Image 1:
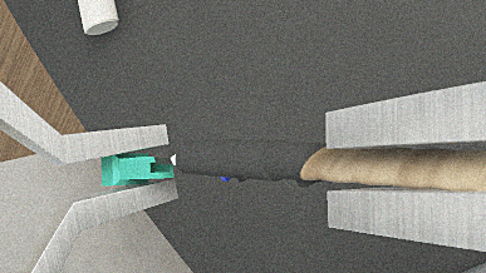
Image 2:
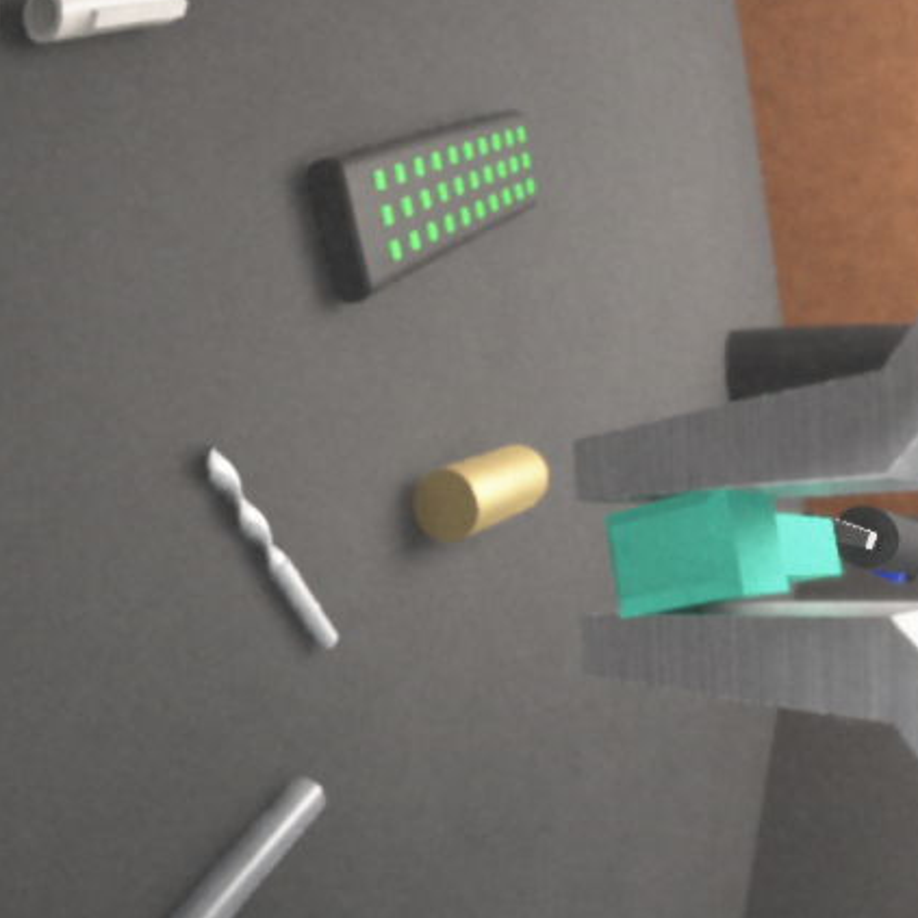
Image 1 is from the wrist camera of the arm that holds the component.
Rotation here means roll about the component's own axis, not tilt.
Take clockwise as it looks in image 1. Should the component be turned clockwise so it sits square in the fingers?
Yes

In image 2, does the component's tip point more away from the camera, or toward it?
Toward
